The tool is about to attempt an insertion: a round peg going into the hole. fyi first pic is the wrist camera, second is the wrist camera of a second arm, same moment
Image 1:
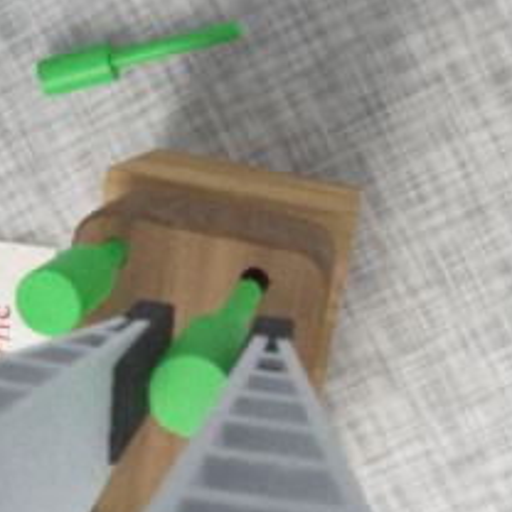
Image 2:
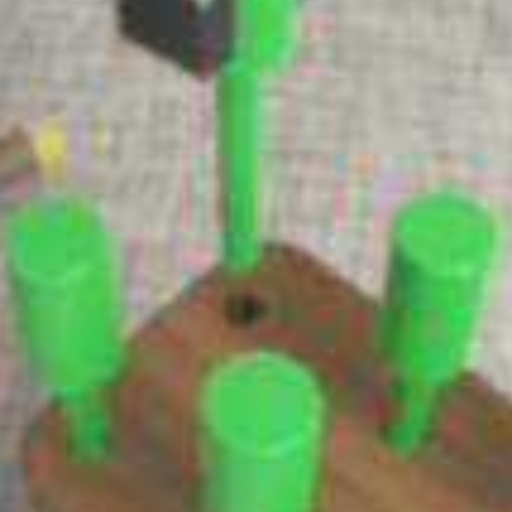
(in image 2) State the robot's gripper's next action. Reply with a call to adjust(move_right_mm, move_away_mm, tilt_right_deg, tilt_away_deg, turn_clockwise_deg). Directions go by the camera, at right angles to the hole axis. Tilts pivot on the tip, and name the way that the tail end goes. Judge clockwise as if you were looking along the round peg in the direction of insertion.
adjust(0.4, -0.3, 1, 0, 0)
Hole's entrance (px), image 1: [254, 281]
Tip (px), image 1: [247, 293]
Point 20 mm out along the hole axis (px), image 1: [244, 300]
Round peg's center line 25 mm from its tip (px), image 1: [233, 319]
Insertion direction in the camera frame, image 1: [0.07, -0.22, 0.97]
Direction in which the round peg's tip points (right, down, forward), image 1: [0.06, -0.20, 0.98]
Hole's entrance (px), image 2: [240, 307]
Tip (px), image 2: [239, 254]
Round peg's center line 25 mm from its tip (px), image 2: [238, 154]
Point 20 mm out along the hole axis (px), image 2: [241, 237]
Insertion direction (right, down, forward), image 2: [-0.02, 0.55, 0.84]
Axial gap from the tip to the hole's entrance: 15.0 mm
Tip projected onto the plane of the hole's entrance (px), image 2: [238, 306]
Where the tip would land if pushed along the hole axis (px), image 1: [254, 279]

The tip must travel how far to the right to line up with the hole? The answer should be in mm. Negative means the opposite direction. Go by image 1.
-0.1
